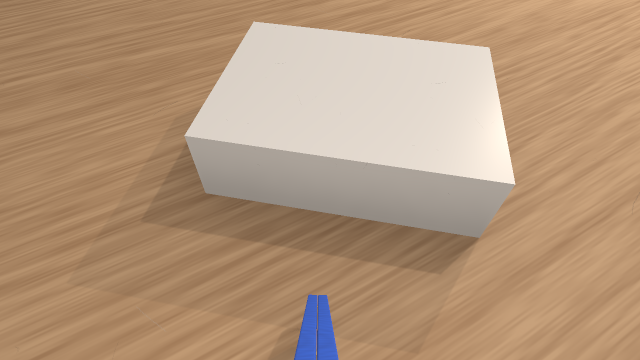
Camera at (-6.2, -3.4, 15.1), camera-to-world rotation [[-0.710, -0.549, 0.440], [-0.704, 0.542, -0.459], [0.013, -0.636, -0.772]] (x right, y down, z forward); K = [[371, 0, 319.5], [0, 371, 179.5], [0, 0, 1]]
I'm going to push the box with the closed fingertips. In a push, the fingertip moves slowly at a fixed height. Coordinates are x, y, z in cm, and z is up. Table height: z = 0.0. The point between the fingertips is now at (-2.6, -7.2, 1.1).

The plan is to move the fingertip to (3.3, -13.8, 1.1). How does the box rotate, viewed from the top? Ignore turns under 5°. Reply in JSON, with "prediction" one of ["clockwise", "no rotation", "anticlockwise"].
{"prediction": "clockwise"}

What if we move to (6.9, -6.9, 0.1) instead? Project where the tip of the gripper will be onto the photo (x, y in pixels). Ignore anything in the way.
(181, 189)

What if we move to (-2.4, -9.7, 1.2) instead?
(358, 260)
